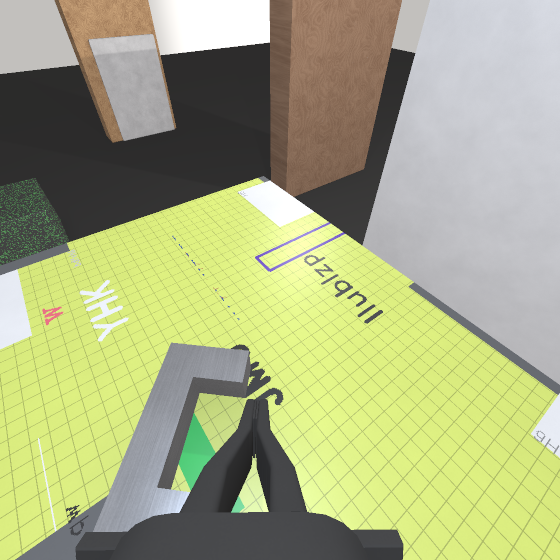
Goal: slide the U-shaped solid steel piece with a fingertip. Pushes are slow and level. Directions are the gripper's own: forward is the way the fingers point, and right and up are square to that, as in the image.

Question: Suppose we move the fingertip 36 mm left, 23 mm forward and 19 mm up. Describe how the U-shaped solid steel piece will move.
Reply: It slides, and turns counterclockwise by about 25° (seen from above).

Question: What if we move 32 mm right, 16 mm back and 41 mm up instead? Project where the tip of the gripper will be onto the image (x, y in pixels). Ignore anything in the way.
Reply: [315, 359]

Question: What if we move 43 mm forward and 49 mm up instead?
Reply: [260, 317]

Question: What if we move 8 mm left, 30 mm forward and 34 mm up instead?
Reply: [248, 344]

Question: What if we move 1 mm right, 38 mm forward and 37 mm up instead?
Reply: [262, 337]
